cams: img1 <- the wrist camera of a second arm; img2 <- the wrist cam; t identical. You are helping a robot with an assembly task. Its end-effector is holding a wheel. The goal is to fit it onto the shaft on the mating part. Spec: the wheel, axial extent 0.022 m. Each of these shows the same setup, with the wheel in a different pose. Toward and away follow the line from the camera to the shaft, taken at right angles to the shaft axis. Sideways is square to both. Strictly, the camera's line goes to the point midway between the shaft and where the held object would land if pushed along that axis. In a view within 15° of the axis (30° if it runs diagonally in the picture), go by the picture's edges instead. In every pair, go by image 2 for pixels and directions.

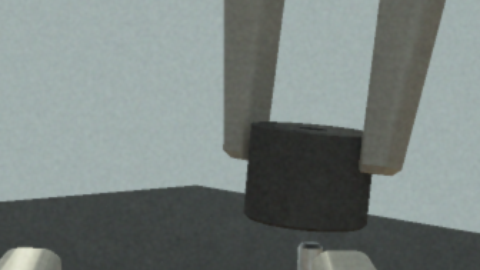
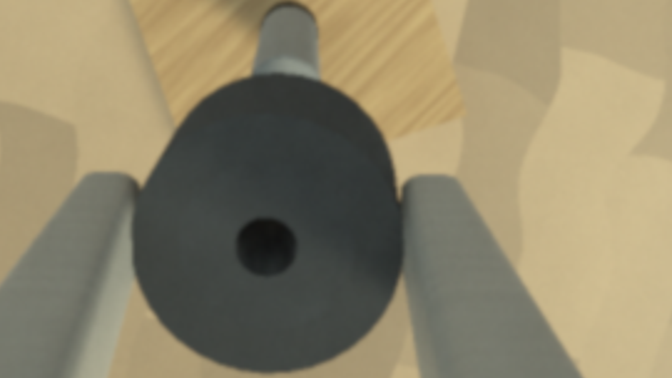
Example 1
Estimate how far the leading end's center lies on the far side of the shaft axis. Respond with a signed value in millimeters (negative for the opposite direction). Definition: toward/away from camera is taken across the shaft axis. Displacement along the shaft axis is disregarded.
-2.8
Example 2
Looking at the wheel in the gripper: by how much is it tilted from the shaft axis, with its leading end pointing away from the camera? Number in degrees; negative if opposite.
-1
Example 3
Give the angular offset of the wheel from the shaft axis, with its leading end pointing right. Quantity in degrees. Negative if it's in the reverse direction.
2
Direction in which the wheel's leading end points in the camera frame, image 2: [0.05, -0.21, 0.98]

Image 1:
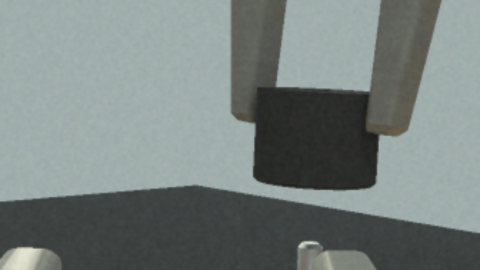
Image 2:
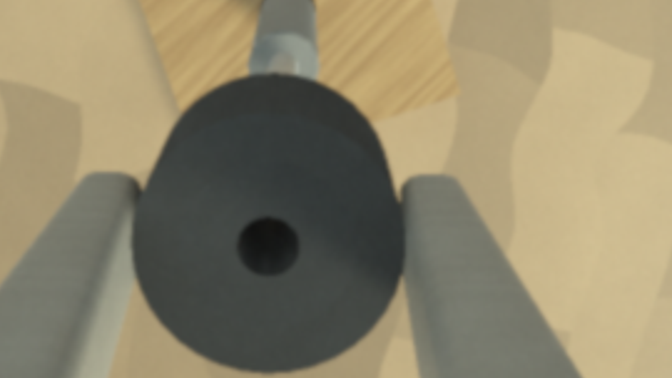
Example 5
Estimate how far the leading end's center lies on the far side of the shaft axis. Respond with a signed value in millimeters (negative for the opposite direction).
0.0
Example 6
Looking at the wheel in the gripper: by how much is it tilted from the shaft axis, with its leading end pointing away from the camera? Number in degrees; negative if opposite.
0
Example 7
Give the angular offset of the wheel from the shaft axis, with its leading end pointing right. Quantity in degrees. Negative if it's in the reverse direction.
0
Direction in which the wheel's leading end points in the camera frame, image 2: [0.01, -0.21, 0.98]

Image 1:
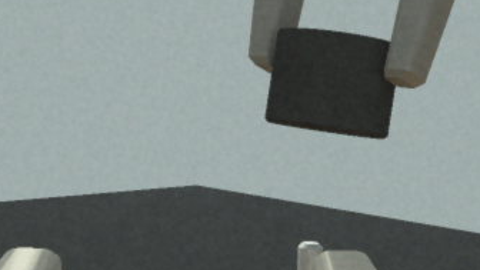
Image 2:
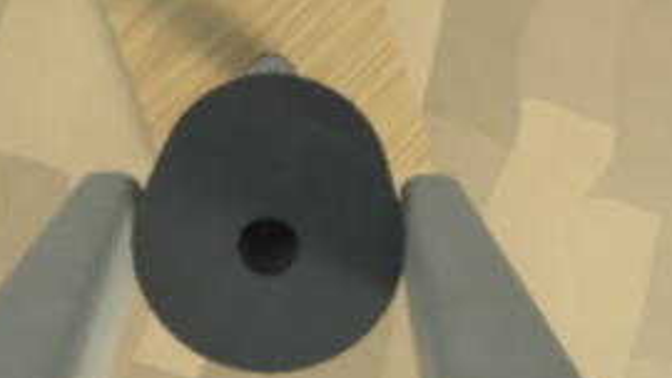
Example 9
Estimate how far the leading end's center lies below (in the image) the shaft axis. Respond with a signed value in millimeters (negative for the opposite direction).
0.7
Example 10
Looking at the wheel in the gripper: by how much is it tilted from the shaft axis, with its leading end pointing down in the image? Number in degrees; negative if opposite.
-7
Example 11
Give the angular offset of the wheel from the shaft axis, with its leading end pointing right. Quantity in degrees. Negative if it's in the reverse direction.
2
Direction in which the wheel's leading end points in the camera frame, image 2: [0.01, -0.21, 0.98]

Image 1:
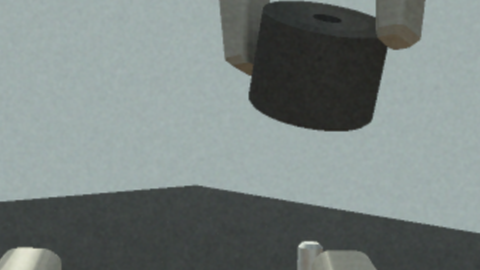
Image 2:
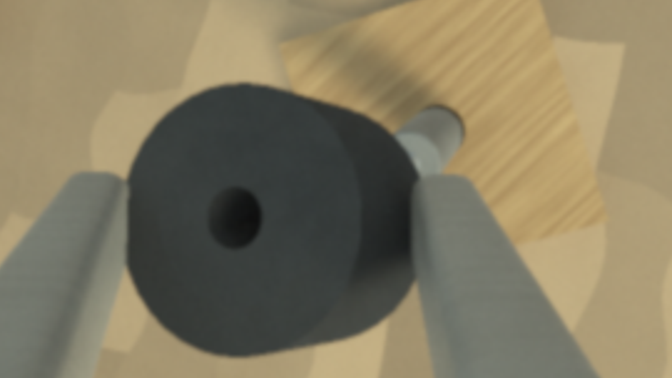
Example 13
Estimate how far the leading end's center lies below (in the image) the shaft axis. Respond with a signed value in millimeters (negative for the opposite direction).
-4.5
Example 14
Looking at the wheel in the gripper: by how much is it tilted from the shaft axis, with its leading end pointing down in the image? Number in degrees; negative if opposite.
10
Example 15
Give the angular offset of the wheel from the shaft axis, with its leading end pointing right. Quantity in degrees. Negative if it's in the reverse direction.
13
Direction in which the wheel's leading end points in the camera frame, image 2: [0.43, 0.13, 0.89]

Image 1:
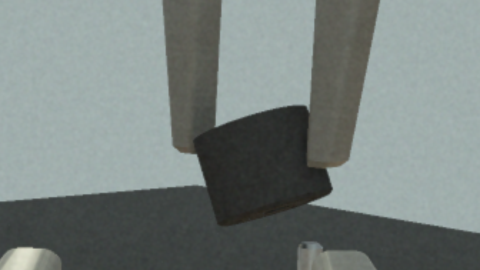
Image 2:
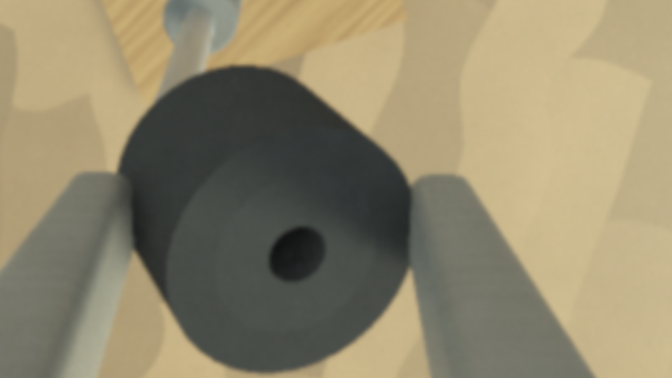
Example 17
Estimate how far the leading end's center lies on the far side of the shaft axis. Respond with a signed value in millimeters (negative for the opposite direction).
-2.9
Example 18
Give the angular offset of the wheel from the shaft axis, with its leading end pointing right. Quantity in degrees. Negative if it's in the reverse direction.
-23
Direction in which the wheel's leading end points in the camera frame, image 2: [-0.39, -0.32, 0.86]

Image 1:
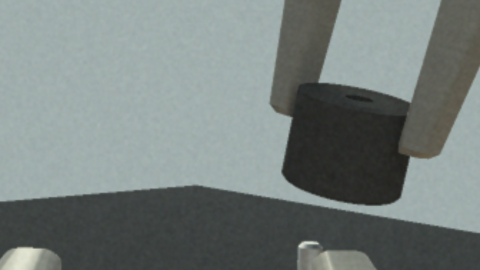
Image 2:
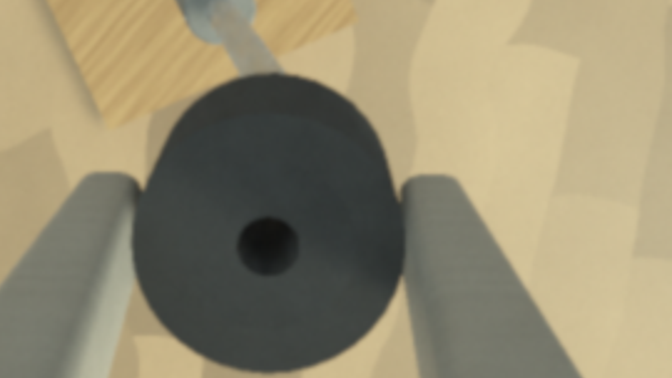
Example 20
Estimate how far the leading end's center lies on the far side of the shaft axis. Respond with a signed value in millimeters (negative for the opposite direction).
4.7
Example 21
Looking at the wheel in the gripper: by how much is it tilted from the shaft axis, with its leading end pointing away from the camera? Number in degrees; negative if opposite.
8
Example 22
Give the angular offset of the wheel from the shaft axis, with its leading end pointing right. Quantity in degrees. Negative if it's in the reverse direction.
9
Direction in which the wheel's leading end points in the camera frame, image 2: [0.01, -0.21, 0.98]
